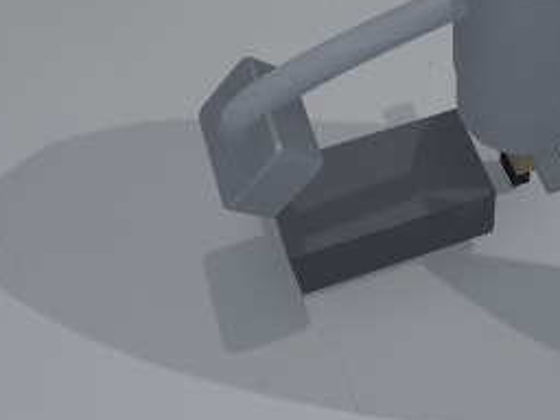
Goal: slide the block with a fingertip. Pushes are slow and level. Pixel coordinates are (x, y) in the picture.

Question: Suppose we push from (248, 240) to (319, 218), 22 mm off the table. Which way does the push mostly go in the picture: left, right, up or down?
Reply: right

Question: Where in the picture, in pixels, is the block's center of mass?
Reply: (380, 200)

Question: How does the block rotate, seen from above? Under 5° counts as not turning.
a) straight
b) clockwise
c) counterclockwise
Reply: a
